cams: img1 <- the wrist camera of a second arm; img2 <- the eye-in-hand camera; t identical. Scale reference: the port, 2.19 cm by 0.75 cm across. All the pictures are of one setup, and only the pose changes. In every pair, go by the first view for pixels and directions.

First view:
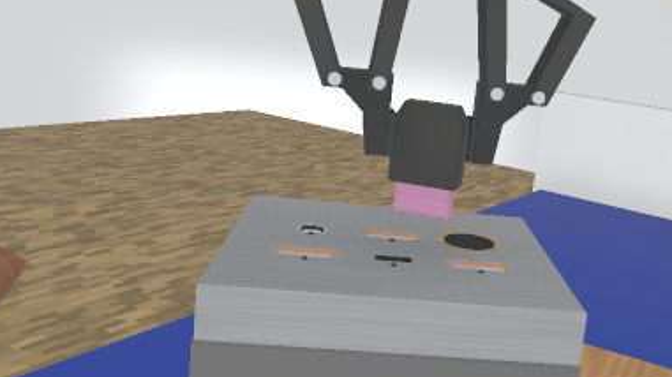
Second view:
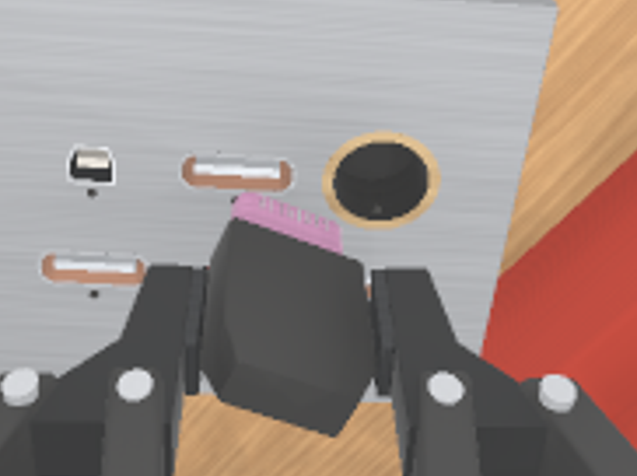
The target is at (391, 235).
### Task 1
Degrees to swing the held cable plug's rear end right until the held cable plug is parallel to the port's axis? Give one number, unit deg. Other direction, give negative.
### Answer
0

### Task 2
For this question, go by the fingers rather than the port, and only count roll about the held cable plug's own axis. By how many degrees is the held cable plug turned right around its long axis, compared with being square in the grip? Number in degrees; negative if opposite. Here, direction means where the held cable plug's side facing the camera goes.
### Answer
-23

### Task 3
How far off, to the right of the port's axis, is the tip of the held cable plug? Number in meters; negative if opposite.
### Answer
+0.0102

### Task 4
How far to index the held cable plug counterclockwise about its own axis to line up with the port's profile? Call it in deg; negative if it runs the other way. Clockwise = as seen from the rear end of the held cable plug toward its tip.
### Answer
+20

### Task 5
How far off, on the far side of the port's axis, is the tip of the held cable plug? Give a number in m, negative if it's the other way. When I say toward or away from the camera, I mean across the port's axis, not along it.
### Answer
-0.0020
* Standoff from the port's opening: 0.0099 m

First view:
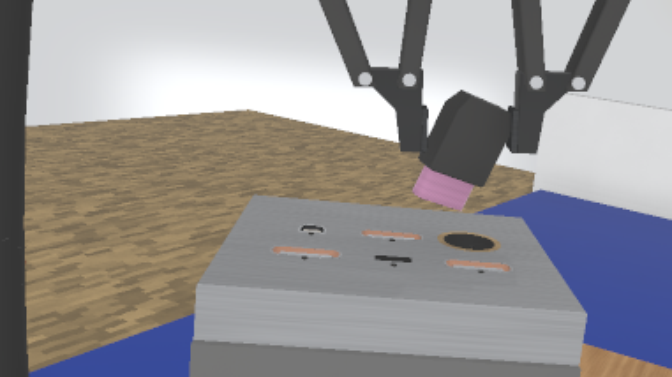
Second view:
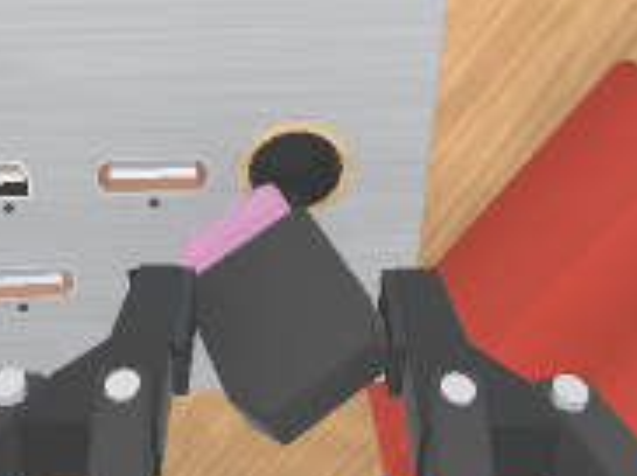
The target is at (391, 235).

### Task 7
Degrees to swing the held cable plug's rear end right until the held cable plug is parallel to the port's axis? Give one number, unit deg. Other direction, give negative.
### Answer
-19

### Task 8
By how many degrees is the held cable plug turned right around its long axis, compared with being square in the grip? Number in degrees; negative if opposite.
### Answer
+25

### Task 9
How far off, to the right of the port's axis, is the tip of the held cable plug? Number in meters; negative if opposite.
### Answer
+0.0151

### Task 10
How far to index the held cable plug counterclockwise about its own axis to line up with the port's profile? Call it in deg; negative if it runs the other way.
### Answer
-25

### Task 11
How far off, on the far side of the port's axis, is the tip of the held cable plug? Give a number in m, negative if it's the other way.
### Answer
+0.0007
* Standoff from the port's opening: 0.0145 m

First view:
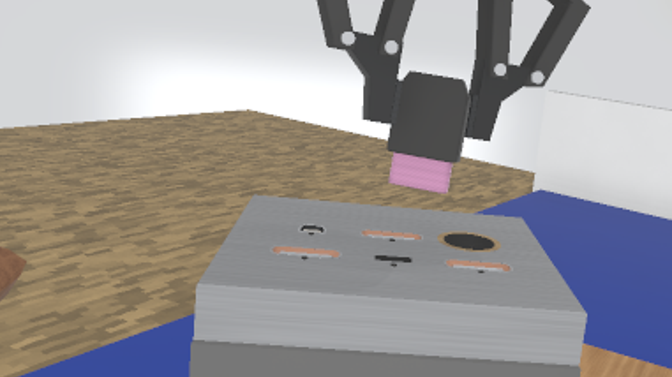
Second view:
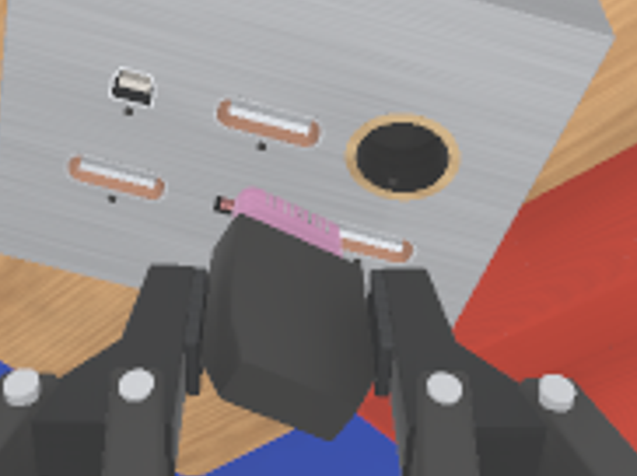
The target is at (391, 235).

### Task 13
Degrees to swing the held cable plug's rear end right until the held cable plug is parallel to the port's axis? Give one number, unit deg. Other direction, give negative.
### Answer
-4

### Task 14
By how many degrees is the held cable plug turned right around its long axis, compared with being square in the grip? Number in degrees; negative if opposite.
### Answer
-28

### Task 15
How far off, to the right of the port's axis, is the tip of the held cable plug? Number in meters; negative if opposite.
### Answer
+0.0076

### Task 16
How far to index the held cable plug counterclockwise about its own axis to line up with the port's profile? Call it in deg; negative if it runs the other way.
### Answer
+15

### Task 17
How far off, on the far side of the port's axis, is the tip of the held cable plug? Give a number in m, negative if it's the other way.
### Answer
-0.0041
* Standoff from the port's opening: 0.0198 m

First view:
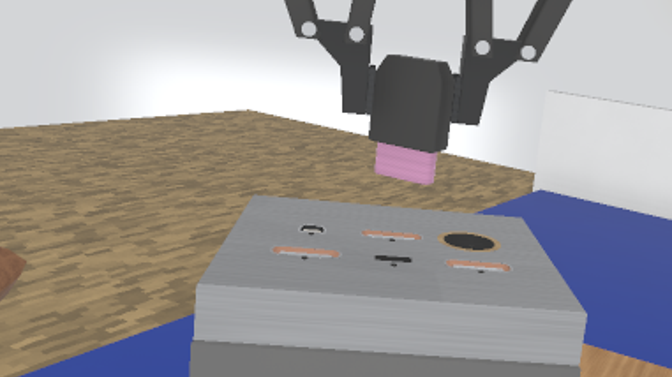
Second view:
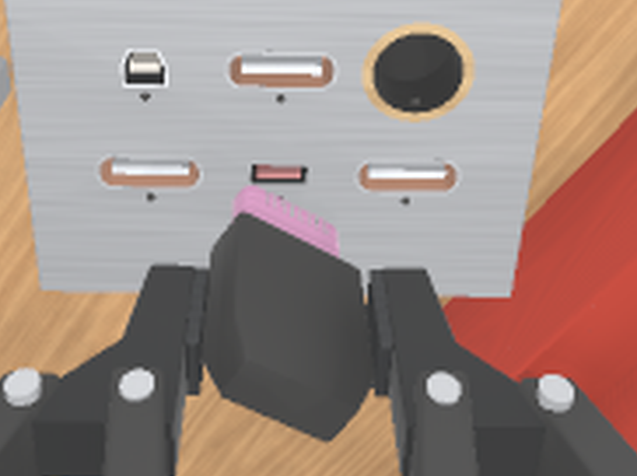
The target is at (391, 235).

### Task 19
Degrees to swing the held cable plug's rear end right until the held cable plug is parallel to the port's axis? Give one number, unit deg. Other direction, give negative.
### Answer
-1

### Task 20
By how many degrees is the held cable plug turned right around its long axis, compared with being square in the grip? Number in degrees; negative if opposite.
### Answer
-31

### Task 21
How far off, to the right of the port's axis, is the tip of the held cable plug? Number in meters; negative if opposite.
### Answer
+0.0021

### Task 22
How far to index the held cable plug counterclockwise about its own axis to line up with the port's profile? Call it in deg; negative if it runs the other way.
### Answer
+31

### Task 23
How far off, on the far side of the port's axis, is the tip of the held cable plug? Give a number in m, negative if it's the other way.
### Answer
-0.0171
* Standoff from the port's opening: 0.0259 m

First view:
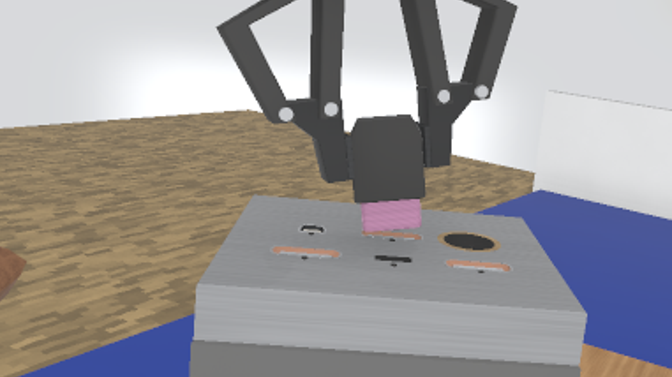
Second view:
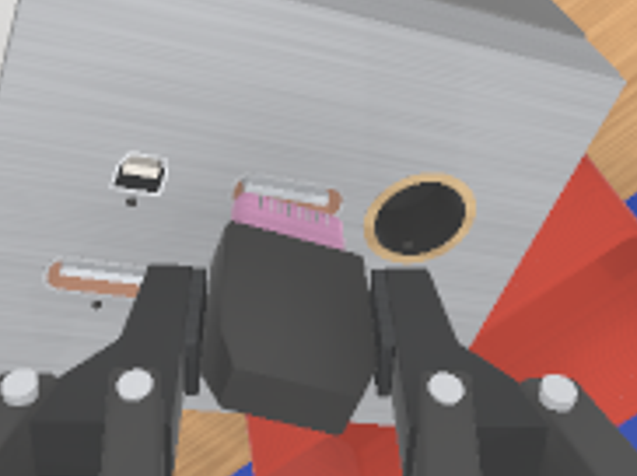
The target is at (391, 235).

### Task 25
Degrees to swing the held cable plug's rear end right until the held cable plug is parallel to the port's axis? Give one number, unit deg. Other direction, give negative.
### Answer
+10

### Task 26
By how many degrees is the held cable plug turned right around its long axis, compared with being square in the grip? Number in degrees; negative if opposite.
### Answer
-18

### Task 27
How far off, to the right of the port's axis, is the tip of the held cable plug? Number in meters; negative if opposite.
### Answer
0.0000

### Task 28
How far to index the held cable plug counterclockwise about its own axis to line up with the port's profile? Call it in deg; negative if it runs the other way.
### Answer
0

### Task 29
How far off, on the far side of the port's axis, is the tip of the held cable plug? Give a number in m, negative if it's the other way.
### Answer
-0.0019
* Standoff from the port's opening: 0.0035 m

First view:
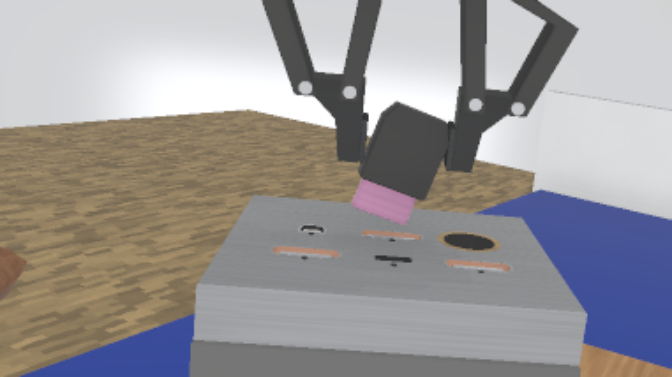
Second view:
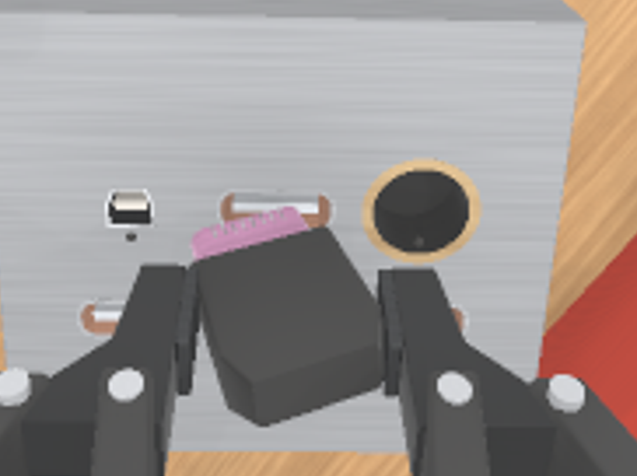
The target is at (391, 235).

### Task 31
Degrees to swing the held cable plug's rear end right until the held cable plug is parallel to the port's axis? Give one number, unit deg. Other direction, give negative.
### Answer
-17

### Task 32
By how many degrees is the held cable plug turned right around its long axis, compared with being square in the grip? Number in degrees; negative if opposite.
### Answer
+7

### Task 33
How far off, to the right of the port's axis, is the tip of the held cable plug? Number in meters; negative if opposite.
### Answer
-0.0055

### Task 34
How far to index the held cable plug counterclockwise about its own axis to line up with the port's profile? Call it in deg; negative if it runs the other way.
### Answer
-7

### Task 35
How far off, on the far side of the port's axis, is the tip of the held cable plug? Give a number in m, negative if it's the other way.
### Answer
-0.0004
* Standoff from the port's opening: 0.0076 m
